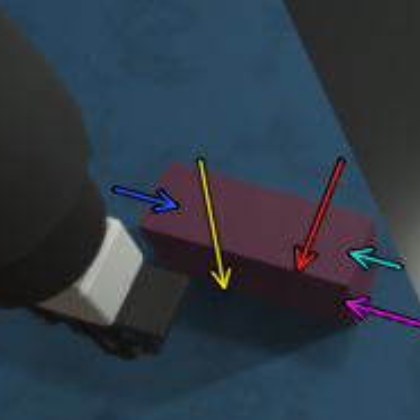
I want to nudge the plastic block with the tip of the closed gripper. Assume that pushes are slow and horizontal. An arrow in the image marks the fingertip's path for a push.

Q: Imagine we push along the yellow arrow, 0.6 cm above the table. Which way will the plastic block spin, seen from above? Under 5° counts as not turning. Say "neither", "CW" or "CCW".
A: CCW
